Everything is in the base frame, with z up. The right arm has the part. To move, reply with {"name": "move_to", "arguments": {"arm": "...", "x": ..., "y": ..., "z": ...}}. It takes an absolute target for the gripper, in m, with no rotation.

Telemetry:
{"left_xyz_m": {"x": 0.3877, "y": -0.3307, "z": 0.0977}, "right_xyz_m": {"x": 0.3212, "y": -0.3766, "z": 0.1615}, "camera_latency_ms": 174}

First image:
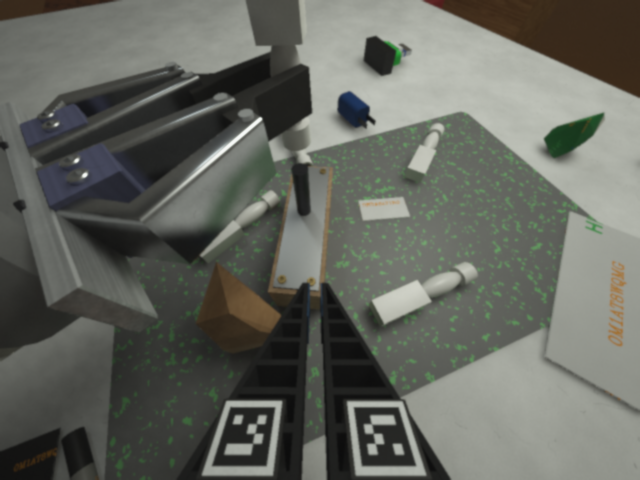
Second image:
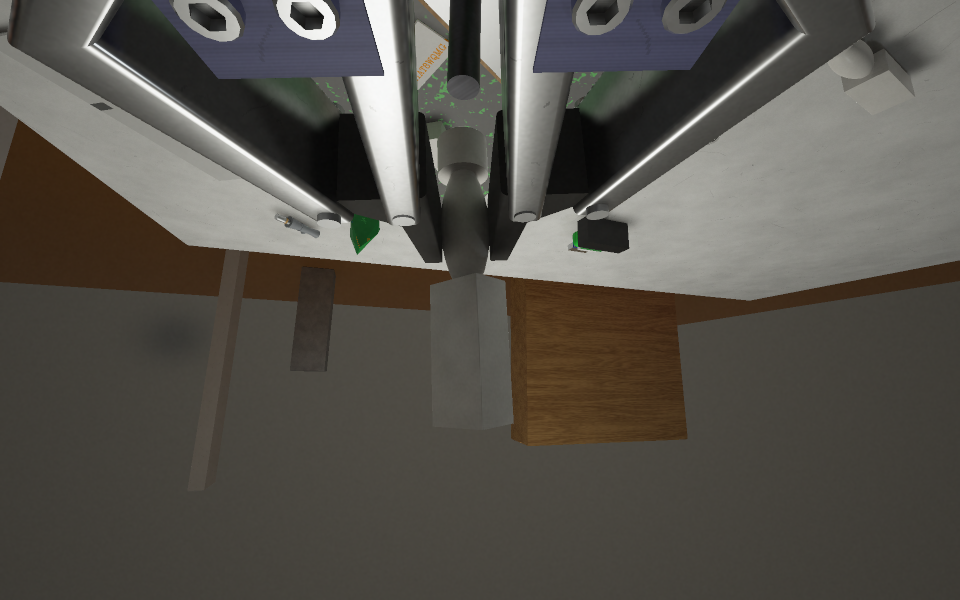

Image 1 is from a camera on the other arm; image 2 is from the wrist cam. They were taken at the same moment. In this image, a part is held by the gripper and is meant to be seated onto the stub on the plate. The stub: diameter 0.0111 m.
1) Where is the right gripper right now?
{"x": 0.3212, "y": -0.3766, "z": 0.1615}

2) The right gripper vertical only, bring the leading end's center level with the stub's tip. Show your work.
Now at {"x": 0.3212, "y": -0.3766, "z": 0.1615}
Move by {"x": 0.0000, "y": 0.0000, "z": -0.0203}
x: 0.3212 + 0.0000 = 0.3212
y: -0.3766 + 0.0000 = -0.3766
z: 0.1615 - 0.0203 = 0.1412
Answer: {"name": "move_to", "arguments": {"arm": "right", "x": 0.3212, "y": -0.3766, "z": 0.1412}}
